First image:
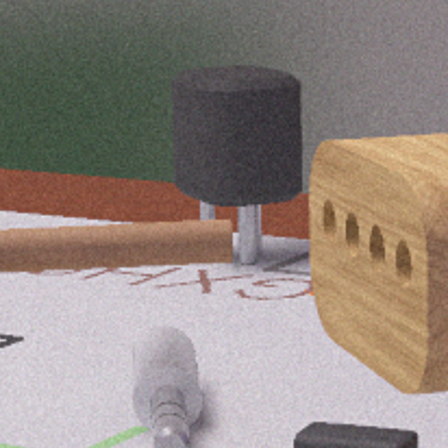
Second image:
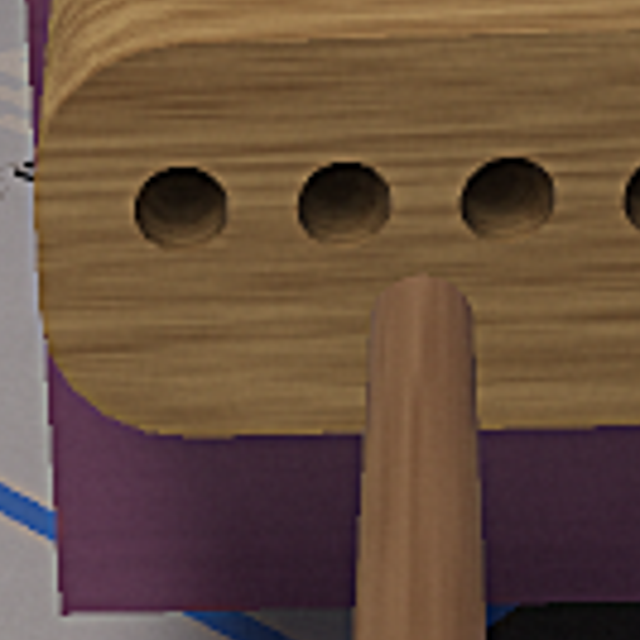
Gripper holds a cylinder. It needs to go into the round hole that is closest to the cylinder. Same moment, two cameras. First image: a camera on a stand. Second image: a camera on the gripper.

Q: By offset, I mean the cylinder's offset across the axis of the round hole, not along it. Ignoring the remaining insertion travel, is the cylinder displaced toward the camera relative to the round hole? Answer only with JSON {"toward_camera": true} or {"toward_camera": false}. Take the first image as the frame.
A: {"toward_camera": true}
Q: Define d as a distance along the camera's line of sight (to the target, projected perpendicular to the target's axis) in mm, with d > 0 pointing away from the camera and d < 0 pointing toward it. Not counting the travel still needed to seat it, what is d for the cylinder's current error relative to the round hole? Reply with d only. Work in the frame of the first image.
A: -2.8
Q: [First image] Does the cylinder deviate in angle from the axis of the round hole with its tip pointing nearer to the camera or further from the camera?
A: nearer
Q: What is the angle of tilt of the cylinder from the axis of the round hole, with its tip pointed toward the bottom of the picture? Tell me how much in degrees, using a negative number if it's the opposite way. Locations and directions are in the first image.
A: +1
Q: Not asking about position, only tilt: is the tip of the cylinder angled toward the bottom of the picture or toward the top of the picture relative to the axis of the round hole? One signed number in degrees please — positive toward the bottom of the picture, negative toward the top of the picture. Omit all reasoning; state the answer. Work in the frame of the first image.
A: +1
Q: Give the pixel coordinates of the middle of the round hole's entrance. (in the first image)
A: [352, 234]
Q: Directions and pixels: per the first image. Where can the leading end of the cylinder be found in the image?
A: [230, 241]
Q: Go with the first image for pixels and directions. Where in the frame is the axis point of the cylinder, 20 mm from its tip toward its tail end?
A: [81, 247]
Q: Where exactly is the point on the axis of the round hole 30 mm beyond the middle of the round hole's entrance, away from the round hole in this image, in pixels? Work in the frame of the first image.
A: [138, 249]
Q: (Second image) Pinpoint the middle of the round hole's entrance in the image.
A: [344, 205]
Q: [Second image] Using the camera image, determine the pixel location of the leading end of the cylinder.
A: [421, 321]
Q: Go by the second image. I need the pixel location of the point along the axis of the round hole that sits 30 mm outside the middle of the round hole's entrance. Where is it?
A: [397, 441]
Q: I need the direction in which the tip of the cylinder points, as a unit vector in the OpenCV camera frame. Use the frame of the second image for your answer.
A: [0.13, -0.49, 0.86]
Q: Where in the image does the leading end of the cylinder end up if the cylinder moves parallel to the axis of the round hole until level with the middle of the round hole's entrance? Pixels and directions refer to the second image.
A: [387, 193]
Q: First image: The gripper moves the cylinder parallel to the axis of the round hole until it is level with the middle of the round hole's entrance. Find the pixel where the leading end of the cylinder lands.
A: [358, 232]
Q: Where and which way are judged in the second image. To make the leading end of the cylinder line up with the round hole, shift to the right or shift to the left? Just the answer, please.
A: left
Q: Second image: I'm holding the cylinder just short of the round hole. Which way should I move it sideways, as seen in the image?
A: Left.
